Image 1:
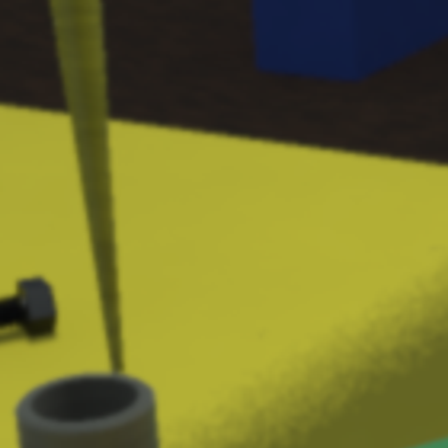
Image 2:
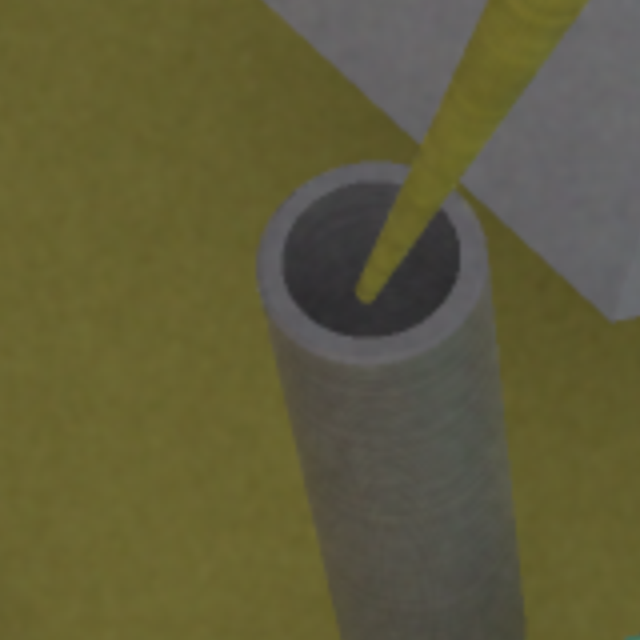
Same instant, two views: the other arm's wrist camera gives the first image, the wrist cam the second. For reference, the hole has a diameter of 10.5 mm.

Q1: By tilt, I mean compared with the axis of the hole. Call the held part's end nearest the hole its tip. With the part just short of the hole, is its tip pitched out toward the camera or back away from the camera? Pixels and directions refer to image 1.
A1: Out toward the camera

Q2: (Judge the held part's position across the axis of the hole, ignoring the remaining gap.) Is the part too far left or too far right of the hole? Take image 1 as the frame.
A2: right

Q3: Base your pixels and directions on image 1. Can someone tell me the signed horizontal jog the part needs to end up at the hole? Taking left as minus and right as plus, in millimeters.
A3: -3.4 mm

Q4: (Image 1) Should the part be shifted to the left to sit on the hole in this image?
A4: Yes
